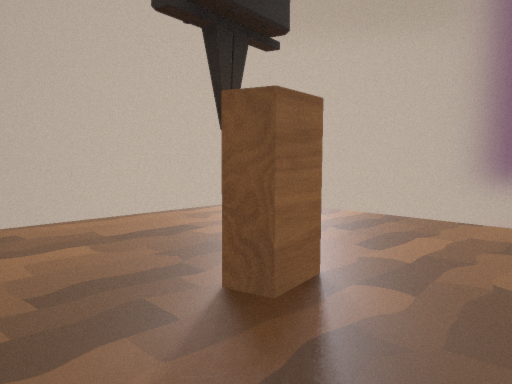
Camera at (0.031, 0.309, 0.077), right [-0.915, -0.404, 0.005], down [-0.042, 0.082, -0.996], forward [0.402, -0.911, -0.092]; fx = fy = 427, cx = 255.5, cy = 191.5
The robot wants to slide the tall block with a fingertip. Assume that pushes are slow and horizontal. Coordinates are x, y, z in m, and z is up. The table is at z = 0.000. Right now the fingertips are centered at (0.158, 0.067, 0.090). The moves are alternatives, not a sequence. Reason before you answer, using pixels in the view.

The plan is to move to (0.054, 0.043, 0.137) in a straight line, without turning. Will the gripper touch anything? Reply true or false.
Path of the gripper's tip: (226, 130) to (404, 49)
Height above the table: 0.090 m to 0.137 m
After 0.019 m, a finger hits the tall block at (261, 98).
Answer: true

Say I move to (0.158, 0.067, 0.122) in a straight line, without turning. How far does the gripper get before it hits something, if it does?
Path of the gripper's tip: (226, 130) to (226, 80)
Height above the table: 0.090 m to 0.122 m
Nothing is in the way.
Answer: All the way

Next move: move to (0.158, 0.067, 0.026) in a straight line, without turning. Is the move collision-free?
Path of the gripper's tip: (226, 130) to (226, 230)
Height above the table: 0.090 m to 0.026 m
After 0.045 m, the body of the gripper hits the tall block at (268, 100).
Answer: No.
